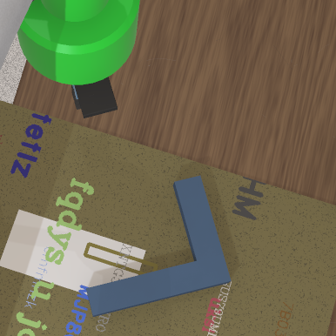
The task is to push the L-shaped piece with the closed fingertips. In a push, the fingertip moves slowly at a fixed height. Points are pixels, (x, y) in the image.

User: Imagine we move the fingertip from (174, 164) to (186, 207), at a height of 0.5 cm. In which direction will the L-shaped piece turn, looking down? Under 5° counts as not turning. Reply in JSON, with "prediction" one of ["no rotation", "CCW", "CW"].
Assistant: {"prediction": "CW"}
